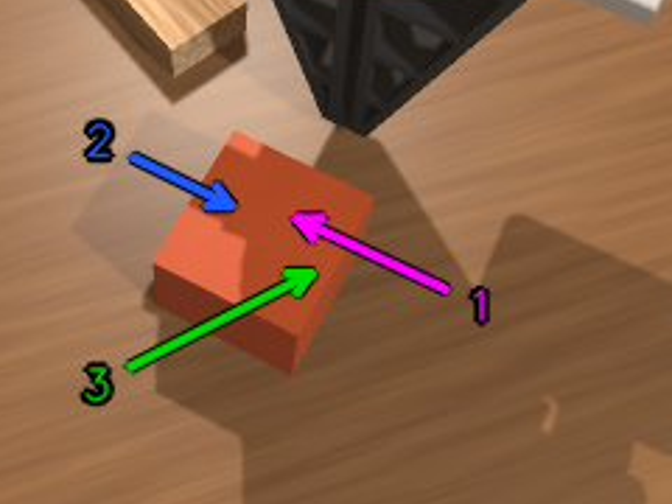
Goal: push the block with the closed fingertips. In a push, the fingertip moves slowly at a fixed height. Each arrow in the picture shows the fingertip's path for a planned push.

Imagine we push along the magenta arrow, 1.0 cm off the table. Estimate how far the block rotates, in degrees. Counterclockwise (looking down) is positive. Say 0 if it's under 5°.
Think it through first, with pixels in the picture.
The push goes from [446, 289] to [297, 218].
In the picture, it goes mostly left.
The center of mass is at [263, 254]. Projected to the push's height, it's at [262, 261].
The push's line passes above the center of mass.
Pushing left, above the center of mass, turns it counterclockwise.
Answer: 38
